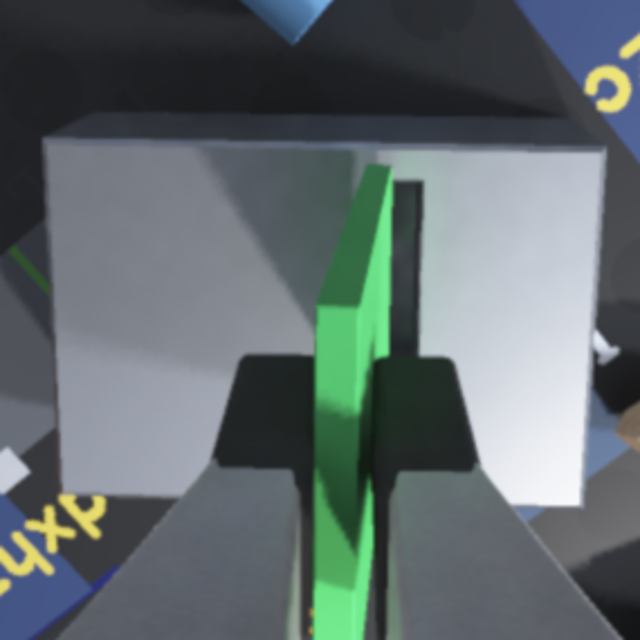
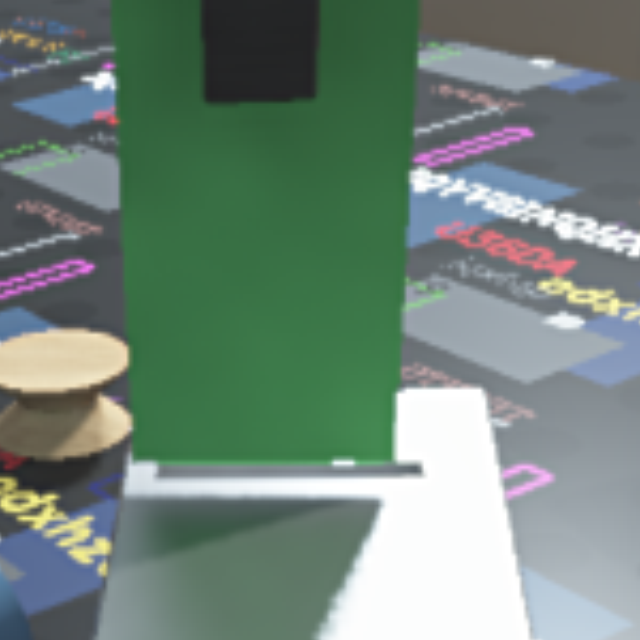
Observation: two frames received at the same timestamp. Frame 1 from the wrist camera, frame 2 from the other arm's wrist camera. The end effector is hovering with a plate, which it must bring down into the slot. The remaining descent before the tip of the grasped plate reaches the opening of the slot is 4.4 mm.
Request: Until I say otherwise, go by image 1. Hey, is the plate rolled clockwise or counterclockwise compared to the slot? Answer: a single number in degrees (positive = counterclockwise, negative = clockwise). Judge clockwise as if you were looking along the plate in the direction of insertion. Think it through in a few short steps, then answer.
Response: Across its tip, its midline runs from (364, 294) to (389, 294)
Matched to the slot, that would run from (364, 294) to (389, 294)
So it's rolled about 0°
Answer: 0
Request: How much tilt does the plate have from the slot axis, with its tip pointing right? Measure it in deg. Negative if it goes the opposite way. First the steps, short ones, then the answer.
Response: Tip at (376, 294)
50 mm back along its center line: (357, 399)
If it were straight, that would be at (375, 400)
The difference has a component of 18.0 px left
At about 8.7 px/mm, that's 18.0 / 8.7 = 2.1 mm
Its rear end leans asin(2.1 / 50) = 2° that way, so its tip points right
Answer: +2
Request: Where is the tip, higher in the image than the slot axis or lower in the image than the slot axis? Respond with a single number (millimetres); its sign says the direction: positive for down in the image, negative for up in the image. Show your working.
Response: Tip at (376, 294), slot at (401, 312)
Gap along the axis ≈ 4.4 mm
Pushed straight in, it lands at (376, 287)
Its miss has a component of 24.4 px up in the image
Scale that way ≈ 6.2 px/mm
Offset = 24.4 / 6.2 = 3.9 mm
Answer: -3.9
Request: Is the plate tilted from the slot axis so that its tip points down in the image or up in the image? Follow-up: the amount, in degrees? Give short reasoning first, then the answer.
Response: Tip at (376, 294)
50 mm back along its center line: (357, 399)
If it were straight, that would be at (375, 400)
The difference has a component of 1.4 px up in the image
At about 8.25 px/mm, that's 1.4 / 8.25 = 0.2 mm
Its rear end leans asin(0.2 / 50) = 0° that way
Answer: 0°
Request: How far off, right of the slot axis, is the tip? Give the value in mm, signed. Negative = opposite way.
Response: -4.0
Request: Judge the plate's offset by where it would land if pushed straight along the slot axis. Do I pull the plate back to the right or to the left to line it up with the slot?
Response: right
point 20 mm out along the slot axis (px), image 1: (404, 348)
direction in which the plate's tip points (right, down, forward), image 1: [0.08, -0.25, 0.97]
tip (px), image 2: (263, 457)
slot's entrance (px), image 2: (288, 470)
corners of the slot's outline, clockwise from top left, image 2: (158, 464), (422, 462), (424, 477), (155, 479)
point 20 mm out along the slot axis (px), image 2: (290, 351)
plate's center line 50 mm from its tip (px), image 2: (263, 134)
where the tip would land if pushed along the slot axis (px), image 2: (262, 482)
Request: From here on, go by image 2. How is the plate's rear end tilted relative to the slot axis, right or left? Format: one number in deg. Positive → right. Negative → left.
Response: 0
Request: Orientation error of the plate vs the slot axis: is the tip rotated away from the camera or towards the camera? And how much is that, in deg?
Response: away, 2°
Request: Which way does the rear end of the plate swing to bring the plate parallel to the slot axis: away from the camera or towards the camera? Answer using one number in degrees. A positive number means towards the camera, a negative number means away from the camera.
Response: -2
